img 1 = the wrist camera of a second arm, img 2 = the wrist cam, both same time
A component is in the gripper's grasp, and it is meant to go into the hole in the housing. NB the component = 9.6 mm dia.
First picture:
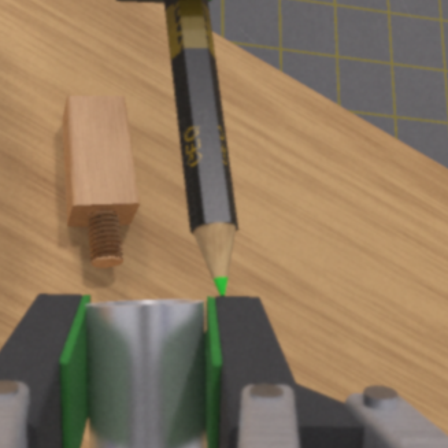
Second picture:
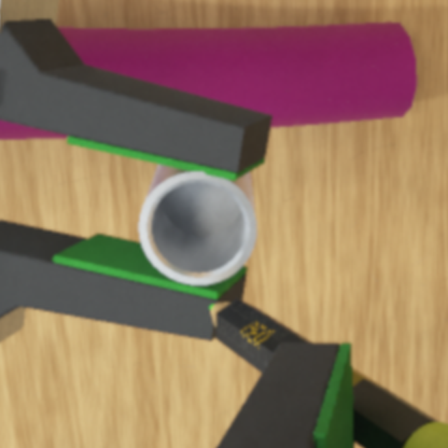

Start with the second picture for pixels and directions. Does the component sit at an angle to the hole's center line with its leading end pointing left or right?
Left

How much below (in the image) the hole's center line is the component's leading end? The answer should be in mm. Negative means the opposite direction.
15.1

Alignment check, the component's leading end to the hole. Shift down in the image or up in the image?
Up

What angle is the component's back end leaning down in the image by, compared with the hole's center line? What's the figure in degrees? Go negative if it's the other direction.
-0.5
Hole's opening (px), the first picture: (144, 302)
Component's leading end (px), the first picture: (222, 295)
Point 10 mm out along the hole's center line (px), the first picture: (143, 247)
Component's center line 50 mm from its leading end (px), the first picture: (194, 66)
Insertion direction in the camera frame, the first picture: [0.03, 1.00, 0.02]
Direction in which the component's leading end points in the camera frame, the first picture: [0.10, 0.94, -0.32]
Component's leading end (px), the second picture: (212, 306)
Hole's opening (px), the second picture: (198, 229)
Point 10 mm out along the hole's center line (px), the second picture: (197, 240)
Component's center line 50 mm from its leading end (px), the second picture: (323, 382)
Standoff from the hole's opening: 0.7 mm
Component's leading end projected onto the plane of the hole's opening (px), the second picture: (212, 305)
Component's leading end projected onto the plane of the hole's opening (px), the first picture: (222, 299)

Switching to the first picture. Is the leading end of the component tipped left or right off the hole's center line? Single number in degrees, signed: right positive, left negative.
4.4
